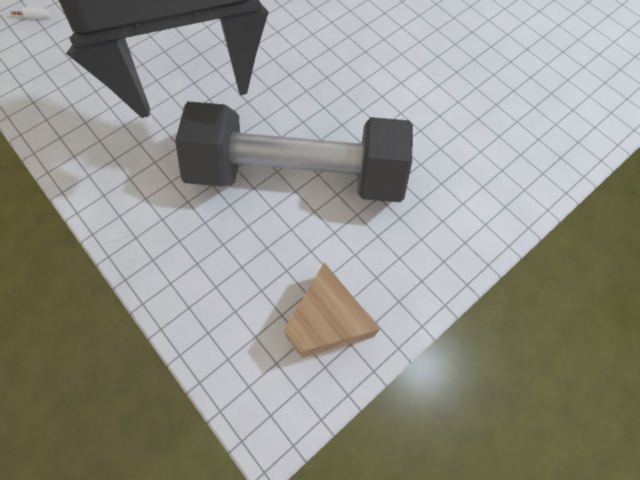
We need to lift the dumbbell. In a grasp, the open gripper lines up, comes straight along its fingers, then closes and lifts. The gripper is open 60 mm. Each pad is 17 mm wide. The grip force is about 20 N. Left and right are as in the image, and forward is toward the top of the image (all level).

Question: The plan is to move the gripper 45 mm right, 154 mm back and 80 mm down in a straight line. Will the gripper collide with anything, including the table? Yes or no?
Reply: Yes
